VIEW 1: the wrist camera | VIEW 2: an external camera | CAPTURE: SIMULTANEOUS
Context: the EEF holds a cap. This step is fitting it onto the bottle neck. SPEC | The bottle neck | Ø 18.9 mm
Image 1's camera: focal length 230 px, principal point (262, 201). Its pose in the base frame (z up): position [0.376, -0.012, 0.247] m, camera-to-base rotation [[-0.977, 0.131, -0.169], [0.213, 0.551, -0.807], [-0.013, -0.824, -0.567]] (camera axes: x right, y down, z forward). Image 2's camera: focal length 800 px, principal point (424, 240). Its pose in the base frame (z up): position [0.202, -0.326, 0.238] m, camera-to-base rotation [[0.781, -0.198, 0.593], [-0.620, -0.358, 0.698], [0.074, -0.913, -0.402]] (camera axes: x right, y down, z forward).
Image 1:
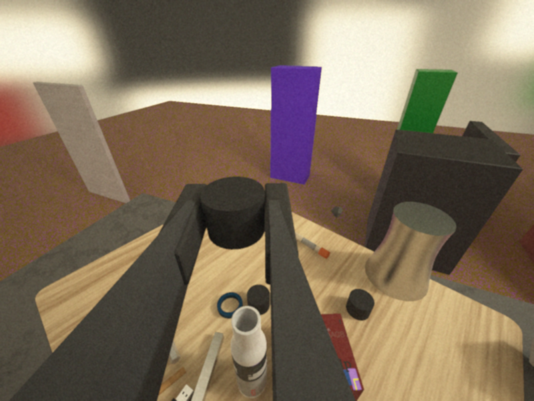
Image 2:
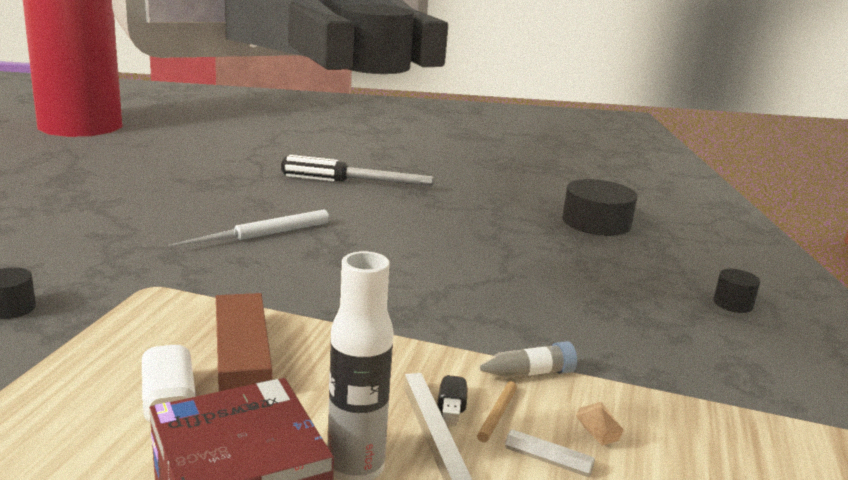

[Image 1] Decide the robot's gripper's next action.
It's lined up and straight, so slide it straight on.

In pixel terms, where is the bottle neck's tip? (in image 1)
(245, 319)

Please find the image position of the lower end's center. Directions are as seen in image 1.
(236, 229)

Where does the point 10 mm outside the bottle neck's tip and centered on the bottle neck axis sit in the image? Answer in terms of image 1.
(245, 310)

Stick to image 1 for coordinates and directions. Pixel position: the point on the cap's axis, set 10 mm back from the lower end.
(234, 211)

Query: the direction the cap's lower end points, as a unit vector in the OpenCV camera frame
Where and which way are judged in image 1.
[0.01, 0.82, 0.57]

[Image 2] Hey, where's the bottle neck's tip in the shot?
(365, 261)

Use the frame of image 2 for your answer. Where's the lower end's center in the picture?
(374, 66)

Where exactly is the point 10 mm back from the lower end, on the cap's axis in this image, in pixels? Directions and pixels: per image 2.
(376, 38)

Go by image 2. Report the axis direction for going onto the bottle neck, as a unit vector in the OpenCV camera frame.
[-0.07, 0.91, 0.40]

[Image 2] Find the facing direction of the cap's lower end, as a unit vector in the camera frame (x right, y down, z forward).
[-0.07, 0.91, 0.40]

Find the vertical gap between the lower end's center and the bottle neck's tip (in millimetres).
77.4

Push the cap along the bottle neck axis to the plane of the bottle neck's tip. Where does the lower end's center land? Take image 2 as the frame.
(365, 260)

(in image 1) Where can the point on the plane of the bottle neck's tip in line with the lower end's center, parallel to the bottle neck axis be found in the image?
(245, 320)
